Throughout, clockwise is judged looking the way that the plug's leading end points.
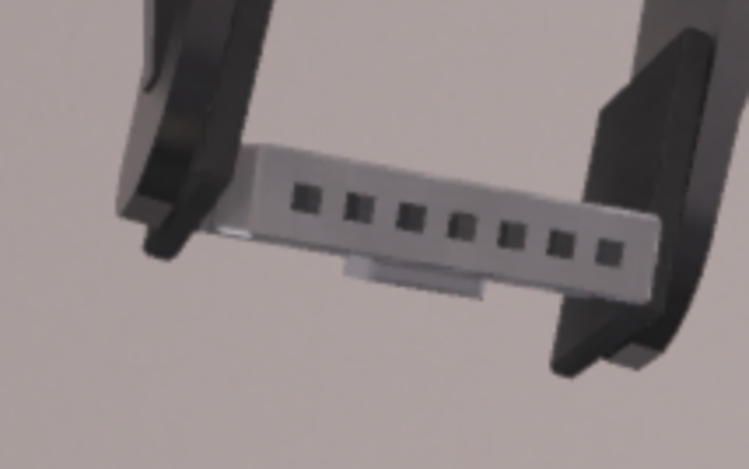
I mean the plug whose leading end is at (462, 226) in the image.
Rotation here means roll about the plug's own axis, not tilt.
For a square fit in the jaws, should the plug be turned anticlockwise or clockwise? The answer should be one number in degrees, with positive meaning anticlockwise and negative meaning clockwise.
7
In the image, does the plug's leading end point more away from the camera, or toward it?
toward
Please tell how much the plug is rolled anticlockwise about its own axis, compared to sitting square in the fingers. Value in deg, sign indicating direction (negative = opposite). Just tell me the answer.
-7
